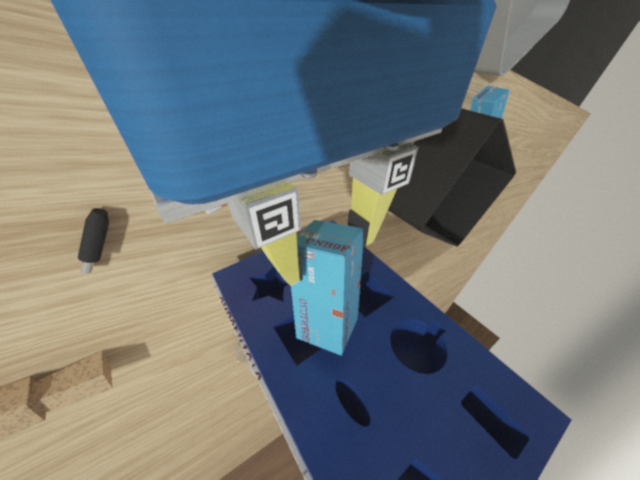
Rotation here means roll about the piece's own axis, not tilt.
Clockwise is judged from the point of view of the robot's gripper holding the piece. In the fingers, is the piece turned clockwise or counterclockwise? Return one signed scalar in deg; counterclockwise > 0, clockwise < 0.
30.7
